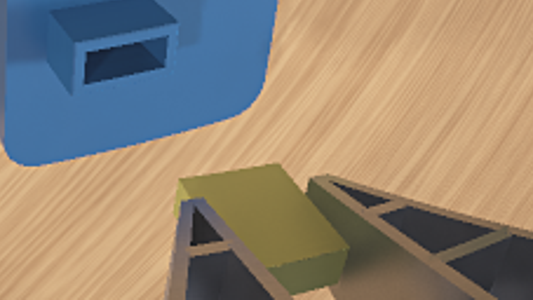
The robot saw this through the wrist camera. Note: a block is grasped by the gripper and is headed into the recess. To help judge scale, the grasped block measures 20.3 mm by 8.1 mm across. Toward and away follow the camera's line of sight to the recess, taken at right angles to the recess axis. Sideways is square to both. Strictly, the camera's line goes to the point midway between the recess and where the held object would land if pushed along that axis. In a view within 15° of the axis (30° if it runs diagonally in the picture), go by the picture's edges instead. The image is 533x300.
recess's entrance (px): (126, 60)
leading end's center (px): (226, 187)
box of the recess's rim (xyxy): [83, 35, 168, 85]
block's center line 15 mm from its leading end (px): (256, 232)
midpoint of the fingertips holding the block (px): (251, 215)
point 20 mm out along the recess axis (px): (166, 103)
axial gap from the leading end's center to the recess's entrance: 45.9 mm
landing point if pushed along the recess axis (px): (126, 74)
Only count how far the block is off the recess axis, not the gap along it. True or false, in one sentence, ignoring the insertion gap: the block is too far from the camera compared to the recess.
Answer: True, it is too far from the camera.
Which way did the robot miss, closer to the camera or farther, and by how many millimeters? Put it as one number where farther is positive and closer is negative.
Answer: +3.4 mm
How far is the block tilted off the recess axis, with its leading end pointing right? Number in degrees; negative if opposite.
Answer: 5
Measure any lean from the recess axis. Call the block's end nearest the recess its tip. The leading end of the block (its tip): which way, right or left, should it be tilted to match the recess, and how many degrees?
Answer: Left, 5°
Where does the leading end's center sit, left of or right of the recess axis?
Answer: left
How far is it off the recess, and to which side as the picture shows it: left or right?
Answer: 2.3 mm to the left
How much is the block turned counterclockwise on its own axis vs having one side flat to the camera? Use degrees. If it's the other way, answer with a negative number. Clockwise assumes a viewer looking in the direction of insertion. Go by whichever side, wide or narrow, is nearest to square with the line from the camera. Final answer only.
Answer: -34
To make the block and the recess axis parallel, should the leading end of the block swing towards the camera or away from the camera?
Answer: towards
